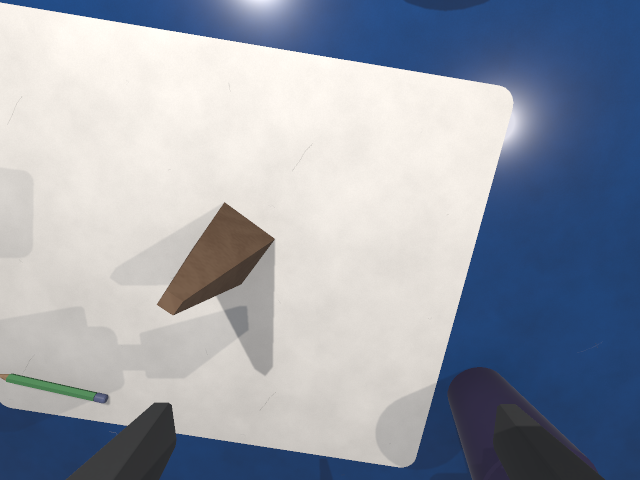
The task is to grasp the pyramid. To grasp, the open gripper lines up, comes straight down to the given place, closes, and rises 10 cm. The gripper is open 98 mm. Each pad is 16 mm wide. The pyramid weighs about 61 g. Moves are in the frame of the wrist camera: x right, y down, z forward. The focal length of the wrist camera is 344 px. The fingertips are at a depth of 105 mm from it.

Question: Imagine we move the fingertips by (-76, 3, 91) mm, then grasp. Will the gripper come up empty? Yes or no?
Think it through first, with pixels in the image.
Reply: Open fingertips: (109, 343) and (279, 343)
Their height above the table: 85 mm
Way in: clear.
Between the pads: nothing. They close 16 mm to the side of it.
Answer: Yes

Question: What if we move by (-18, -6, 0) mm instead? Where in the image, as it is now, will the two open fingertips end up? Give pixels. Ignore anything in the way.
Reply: (115, 401) and (434, 403)

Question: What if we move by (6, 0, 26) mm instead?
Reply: (217, 386) and (474, 387)

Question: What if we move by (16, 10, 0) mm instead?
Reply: (226, 454) and (548, 457)

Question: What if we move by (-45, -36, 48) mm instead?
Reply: (118, 286) and (337, 284)

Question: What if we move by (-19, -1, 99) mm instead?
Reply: (212, 333) and (376, 333)

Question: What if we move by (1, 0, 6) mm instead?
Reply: (183, 412) and (486, 414)

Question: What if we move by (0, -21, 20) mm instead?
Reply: (197, 335) and (466, 335)
